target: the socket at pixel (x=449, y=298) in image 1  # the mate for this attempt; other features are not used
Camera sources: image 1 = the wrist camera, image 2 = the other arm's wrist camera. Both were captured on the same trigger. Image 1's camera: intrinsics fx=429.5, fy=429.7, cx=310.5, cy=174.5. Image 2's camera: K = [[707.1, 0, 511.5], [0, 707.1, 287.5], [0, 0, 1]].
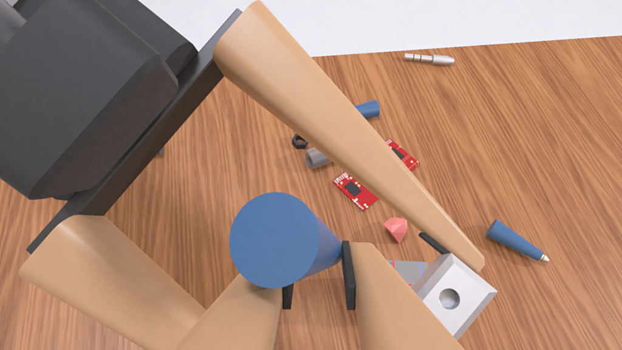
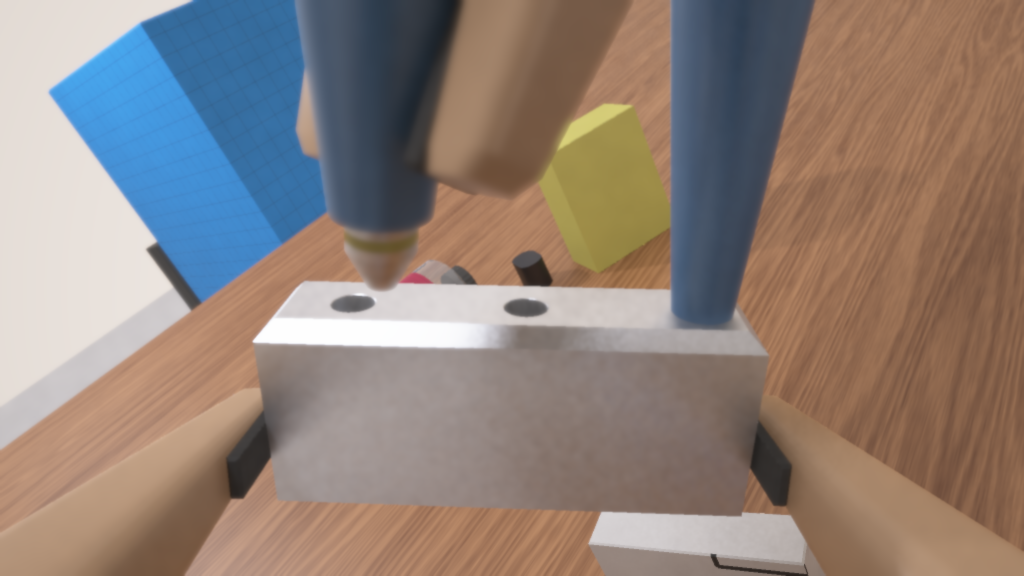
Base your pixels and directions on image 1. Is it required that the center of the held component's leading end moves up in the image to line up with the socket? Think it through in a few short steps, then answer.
Leading end at [333, 251], socket at [449, 298]
Gap along the axis ≈ 17.3 mm
Pushed straight in, it lands at [338, 253]
Its miss has a component of 44.8 px up in the image
Scale that way ≈ 3.39 px/mm
Offset = 44.8 / 3.39 = 13.2 mm
Answer: No
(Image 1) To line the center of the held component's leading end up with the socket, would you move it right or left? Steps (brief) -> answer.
Leading end at [333, 251], socket at [449, 298]
Gap along the axis ≈ 17.3 mm
Pushed straight in, it lands at [338, 253]
Its miss has a component of 109.6 px left
Scale that way ≈ 3.35 px/mm
Offset = 109.6 / 3.35 = 32.7 mm
Answer: Right
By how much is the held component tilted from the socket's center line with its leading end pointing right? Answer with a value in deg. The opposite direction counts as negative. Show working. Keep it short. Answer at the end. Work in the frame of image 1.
Leading end at [333, 251]
30 mm back along its center line: [302, 245]
If it were straight, that would be at [321, 246]
The difference has a component of 19.1 px left
At about 4.82 px/mm, that's 19.1 / 4.82 = 4.0 mm
Its rear end leans asin(4.0 / 30) = 8° that way, so its leading end points right
Answer: 8
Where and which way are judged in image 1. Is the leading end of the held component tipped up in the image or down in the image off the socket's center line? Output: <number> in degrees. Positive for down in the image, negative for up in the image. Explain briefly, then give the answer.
Leading end at [333, 251]
30 mm back along its center line: [302, 245]
If it were straight, that would be at [321, 246]
The difference has a component of 1.0 px up in the image
At about 4.92 px/mm, that's 1.0 / 4.92 = 0.2 mm
Its rear end leans asin(0.2 / 30) = 0° that way
Answer: 0
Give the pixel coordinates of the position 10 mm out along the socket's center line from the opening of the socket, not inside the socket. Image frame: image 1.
[456, 301]
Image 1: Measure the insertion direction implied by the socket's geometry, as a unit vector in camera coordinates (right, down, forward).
[0.13, 0.21, 0.97]
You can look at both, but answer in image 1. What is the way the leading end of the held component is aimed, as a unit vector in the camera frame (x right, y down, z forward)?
[0.26, 0.21, 0.94]
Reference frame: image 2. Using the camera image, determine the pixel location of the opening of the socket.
[353, 303]
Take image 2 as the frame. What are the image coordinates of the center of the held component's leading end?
[381, 283]
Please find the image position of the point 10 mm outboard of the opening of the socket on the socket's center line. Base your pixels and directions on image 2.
[347, 233]
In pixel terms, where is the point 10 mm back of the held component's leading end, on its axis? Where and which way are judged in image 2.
[381, 168]
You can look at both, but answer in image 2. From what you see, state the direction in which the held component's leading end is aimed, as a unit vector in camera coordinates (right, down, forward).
[-0.09, 0.87, 0.49]
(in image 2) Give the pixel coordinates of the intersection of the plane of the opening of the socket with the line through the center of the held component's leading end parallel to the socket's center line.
[394, 455]
